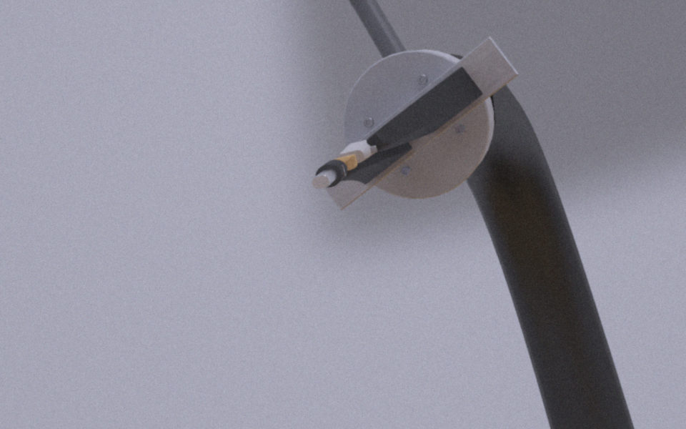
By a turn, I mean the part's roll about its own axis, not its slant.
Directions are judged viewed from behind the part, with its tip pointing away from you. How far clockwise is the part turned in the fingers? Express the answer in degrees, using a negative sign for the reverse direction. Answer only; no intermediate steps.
-24

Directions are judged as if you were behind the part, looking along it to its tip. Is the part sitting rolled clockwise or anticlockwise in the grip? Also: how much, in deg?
24° anticlockwise
